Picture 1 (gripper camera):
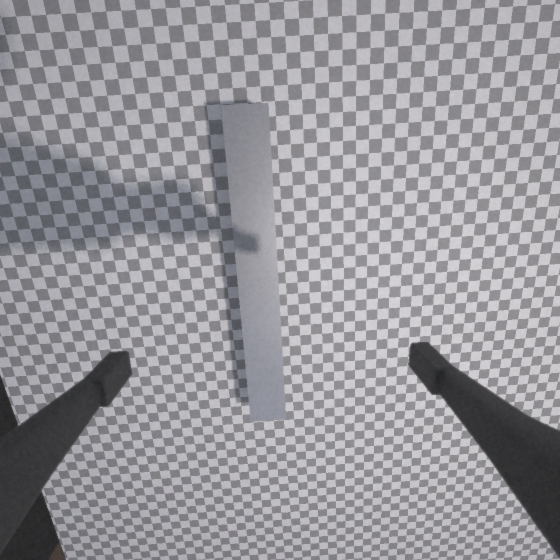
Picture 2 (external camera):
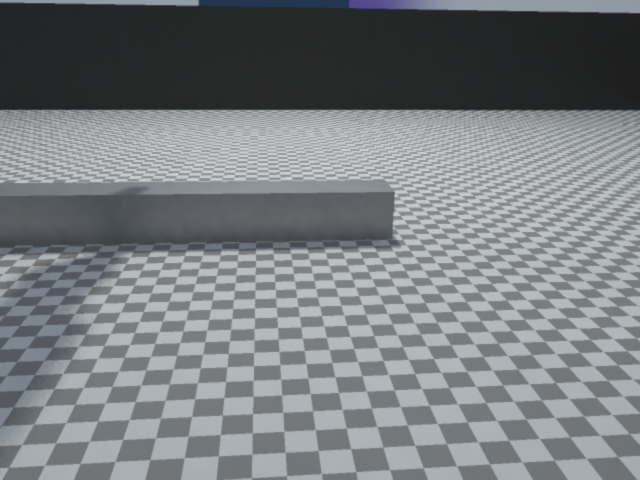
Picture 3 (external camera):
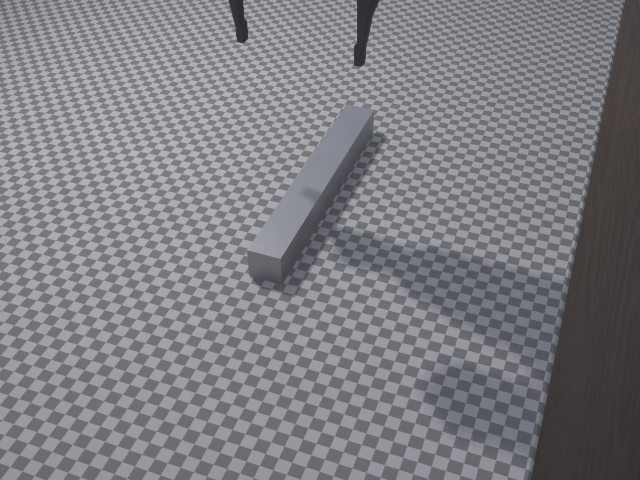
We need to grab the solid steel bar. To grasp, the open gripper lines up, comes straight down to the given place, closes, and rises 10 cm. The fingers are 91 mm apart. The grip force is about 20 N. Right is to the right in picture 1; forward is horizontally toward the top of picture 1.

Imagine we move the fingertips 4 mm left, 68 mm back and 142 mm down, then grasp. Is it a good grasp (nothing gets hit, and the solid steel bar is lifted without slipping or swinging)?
No

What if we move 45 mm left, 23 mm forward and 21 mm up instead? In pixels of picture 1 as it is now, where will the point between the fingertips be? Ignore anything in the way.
[86, 321]

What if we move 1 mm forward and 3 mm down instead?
[271, 350]

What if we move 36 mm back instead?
[272, 447]

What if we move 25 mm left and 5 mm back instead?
[195, 374]

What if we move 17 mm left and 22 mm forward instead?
[215, 294]

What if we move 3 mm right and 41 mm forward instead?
[281, 233]

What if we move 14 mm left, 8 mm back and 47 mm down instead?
[241, 323]

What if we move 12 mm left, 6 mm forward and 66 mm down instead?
[248, 283]
